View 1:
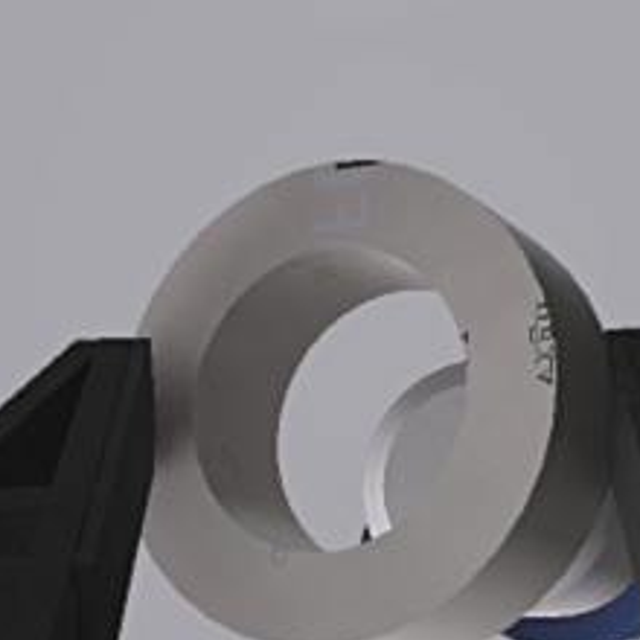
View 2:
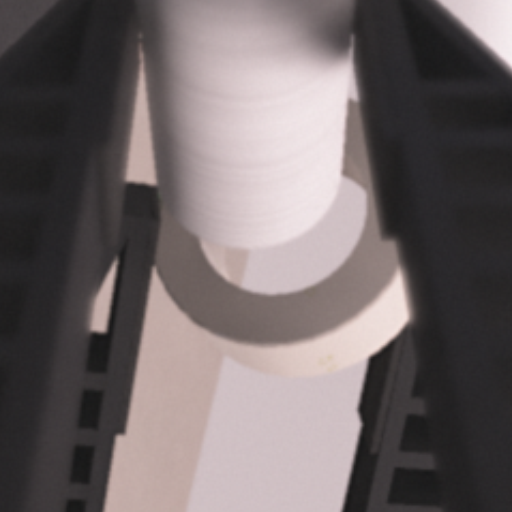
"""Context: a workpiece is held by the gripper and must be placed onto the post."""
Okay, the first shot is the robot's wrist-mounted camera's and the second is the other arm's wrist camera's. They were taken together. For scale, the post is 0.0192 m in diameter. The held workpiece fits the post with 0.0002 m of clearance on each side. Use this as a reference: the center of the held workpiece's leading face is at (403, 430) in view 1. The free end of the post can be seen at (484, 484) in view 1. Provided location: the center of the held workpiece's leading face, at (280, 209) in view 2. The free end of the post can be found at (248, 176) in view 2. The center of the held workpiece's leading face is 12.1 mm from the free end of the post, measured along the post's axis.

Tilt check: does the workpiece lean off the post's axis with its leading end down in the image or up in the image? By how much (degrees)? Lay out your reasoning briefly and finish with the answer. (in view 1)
Leading end at (403, 430)
10 mm back along its center line: (333, 400)
If it were straight, that would be at (372, 415)
The difference has a component of 16.9 px up in the image
At about 15.8 px/mm, that's 16.9 / 15.8 = 1.1 mm
Its back end leans asin(1.1 / 10) = 6° that way, so its leading end points down in the image
Answer: down, 6°

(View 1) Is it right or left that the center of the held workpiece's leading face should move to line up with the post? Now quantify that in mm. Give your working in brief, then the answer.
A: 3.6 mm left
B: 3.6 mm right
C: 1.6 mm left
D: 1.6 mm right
Leading end at (403, 430), post at (484, 484)
Gap along the axis ≈ 12.1 mm
Pushed straight on, it lands at (435, 444)
Its miss has a component of 48.6 px left
Scale that way ≈ 13.4 px/mm
Offset = 48.6 / 13.4 = 3.6 mm
Answer: B

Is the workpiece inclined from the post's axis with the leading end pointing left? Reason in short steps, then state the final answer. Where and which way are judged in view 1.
Leading end at (403, 430)
10 mm back along its center line: (333, 400)
If it were straight, that would be at (372, 415)
The difference has a component of 40.4 px left
At about 15.46 px/mm, that's 40.4 / 15.46 = 2.6 mm
Its back end leans asin(2.6 / 10) = 15° that way, so its leading end points right
Answer: no

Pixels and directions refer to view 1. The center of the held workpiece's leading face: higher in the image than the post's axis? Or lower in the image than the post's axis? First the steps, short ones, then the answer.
Leading end at (403, 430), post at (484, 484)
Gap along the axis ≈ 12.1 mm
Pushed straight on, it lands at (435, 444)
Its miss has a component of 40.6 px up in the image
Scale that way ≈ 13.62 px/mm
Offset = 40.6 / 13.62 = 3.0 mm
Answer: higher

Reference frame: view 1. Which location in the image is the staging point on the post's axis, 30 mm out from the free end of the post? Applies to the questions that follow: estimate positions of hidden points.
(404, 452)

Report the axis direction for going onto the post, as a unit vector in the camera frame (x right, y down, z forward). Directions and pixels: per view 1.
[0.19, 0.17, 0.97]

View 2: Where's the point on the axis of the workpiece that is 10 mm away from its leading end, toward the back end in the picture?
(301, 242)

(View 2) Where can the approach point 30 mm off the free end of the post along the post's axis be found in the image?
(250, 307)

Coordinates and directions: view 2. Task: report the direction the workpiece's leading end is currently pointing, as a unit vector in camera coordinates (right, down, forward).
[-0.26, -0.53, -0.80]

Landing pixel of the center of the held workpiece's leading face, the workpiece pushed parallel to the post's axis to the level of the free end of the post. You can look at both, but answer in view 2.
(281, 151)

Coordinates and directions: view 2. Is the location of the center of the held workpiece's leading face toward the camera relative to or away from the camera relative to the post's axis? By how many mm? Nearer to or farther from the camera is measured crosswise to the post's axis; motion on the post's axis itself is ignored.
away, 3.1 mm
